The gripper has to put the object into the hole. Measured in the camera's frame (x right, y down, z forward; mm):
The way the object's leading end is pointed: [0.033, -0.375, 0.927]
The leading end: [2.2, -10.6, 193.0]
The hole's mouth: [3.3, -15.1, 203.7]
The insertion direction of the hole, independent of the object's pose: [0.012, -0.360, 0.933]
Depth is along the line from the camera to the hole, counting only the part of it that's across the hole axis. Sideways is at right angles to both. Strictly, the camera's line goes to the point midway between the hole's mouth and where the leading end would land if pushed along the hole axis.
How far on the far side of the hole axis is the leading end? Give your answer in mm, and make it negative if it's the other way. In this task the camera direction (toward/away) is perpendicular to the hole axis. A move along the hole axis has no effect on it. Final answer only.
0
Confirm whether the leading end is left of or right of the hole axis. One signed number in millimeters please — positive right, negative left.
-1
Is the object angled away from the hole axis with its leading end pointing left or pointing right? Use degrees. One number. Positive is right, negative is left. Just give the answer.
1
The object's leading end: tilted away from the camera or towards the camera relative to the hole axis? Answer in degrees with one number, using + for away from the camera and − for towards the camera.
-1
